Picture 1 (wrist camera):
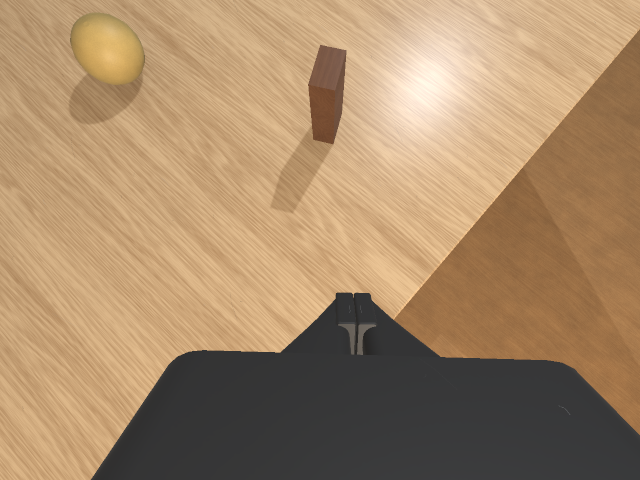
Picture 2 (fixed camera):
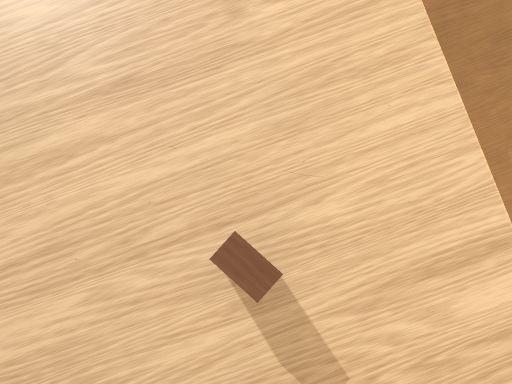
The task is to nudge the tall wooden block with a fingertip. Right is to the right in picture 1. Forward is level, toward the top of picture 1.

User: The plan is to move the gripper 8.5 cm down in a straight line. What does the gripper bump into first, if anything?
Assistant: Nothing
